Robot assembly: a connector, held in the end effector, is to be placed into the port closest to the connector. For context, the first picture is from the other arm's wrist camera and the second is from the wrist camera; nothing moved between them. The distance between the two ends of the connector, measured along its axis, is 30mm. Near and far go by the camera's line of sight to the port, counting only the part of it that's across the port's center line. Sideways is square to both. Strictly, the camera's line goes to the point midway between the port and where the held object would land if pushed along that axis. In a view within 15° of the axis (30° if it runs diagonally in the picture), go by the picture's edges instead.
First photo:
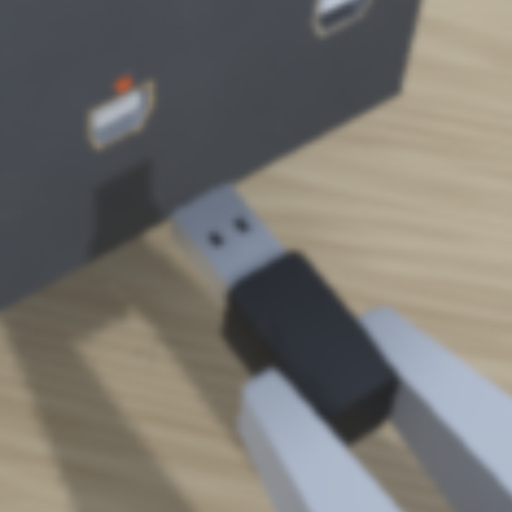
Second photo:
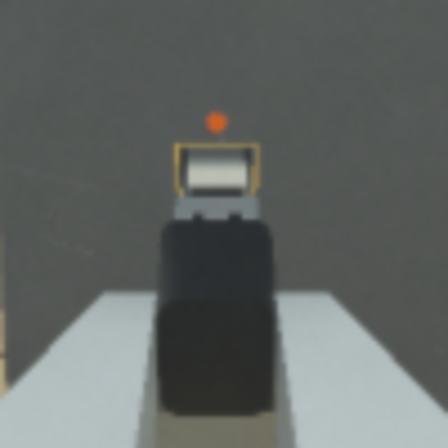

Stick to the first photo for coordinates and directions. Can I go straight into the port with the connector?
Yes. It's lined up and straight, so slide it straight in.
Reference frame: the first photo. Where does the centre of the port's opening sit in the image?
(120, 117)
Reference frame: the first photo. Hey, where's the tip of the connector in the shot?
(197, 214)
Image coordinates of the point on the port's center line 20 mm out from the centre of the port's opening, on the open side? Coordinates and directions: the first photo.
(217, 239)
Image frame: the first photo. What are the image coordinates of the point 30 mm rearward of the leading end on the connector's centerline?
(359, 417)
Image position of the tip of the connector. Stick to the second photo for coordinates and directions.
(216, 230)
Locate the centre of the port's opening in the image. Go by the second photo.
(216, 179)
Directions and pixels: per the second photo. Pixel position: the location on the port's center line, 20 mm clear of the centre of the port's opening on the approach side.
(216, 244)
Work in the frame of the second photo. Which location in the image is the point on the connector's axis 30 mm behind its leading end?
(216, 357)
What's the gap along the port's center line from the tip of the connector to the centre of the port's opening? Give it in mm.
16.1 mm
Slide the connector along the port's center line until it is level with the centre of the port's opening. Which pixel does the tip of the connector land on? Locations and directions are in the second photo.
(216, 179)
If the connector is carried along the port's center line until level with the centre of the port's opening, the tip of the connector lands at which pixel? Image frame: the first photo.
(120, 117)
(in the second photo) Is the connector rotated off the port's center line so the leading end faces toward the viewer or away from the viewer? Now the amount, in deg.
0.0°
